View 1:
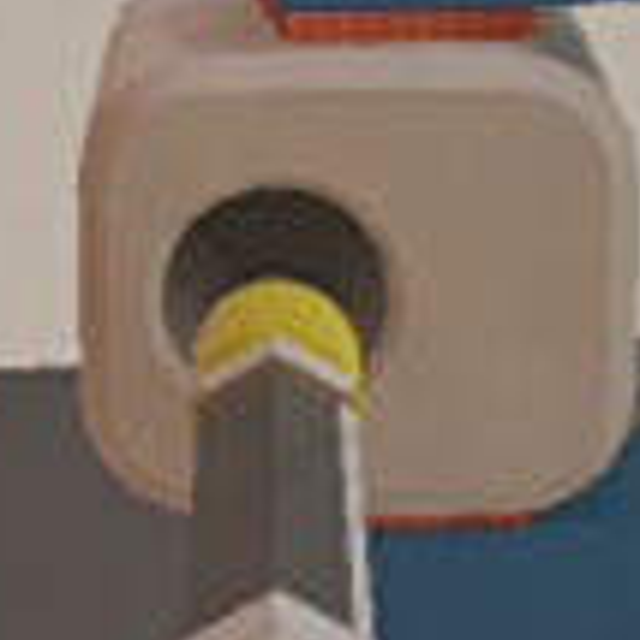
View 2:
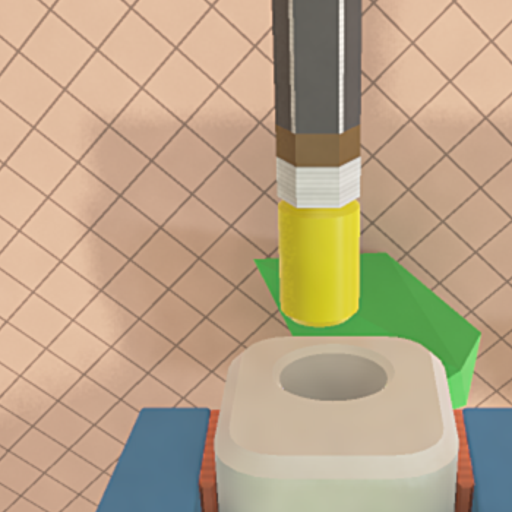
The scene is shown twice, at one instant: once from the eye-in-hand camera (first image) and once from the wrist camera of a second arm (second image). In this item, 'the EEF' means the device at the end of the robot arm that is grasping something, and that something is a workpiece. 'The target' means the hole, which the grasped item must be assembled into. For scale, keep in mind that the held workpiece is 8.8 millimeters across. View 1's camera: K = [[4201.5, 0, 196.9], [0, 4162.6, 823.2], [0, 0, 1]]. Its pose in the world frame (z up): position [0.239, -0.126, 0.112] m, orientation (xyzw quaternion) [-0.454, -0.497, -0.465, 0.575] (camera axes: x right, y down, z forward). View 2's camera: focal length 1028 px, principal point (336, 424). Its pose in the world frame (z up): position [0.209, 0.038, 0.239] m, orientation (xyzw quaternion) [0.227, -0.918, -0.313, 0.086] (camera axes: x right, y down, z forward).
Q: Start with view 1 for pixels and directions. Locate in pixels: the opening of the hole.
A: (275, 301)
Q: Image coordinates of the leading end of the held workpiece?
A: (275, 358)
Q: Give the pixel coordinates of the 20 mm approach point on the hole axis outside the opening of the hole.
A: (275, 384)
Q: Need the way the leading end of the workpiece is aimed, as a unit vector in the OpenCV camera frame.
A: [0.02, -0.33, 0.94]
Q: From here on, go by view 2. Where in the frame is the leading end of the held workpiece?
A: (319, 313)
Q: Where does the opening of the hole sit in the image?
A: (333, 371)
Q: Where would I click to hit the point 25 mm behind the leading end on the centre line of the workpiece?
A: (317, 87)
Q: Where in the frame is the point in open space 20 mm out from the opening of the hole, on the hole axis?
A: (333, 205)
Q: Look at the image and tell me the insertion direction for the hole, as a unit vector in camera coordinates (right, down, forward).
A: [0.00, 0.86, 0.51]
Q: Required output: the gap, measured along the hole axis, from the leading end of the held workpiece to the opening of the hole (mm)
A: 7 mm
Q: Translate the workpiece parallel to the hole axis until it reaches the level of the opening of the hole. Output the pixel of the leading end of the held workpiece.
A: (320, 371)
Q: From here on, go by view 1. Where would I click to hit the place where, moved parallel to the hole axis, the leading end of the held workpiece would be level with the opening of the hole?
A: (275, 328)
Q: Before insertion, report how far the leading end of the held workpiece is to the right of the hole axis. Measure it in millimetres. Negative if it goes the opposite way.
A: 0
